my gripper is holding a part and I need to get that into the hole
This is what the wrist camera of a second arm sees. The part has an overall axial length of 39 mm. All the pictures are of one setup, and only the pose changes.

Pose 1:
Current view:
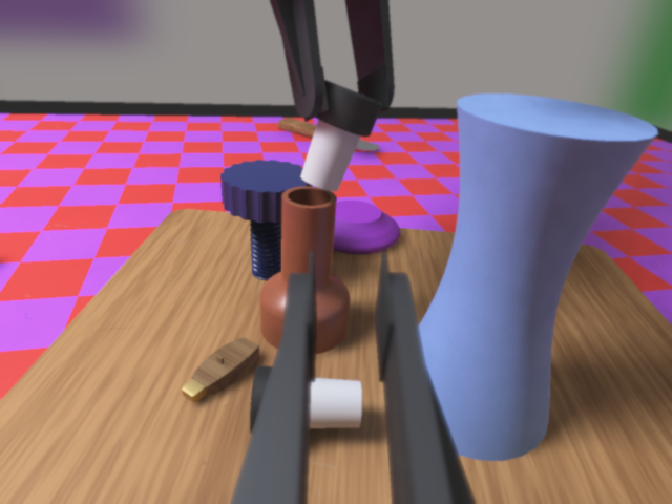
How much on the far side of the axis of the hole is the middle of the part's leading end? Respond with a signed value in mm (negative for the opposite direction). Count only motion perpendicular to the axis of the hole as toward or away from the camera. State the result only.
+1.1
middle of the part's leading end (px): [319, 183]
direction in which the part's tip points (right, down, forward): [-0.35, 0.88, 0.33]

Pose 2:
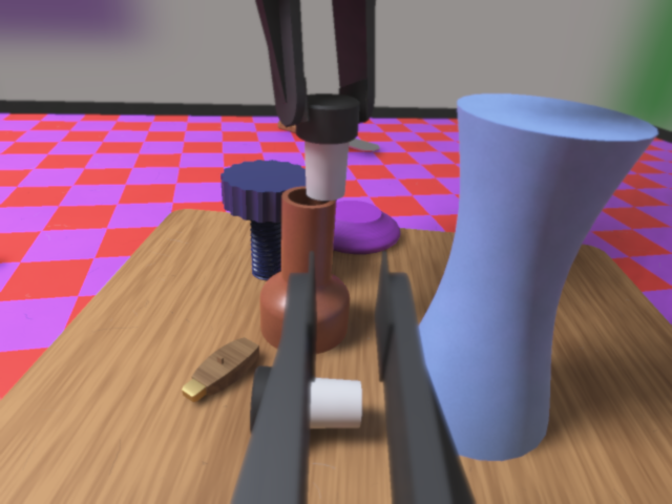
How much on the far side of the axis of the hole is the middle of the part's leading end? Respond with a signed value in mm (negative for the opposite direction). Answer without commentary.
+4.0
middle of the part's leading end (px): [325, 192]
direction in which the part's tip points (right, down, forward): [-0.03, 0.86, 0.50]

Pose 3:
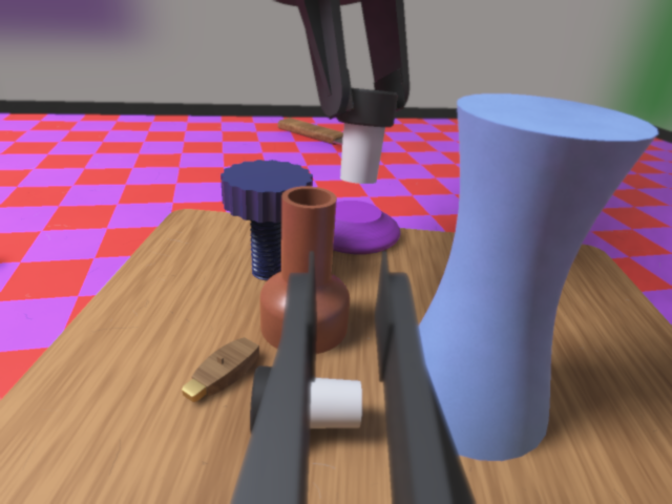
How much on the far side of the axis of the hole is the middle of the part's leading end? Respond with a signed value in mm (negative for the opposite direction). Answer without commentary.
+18.6
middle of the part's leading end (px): [358, 180]
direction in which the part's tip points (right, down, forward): [-0.10, 0.94, 0.33]
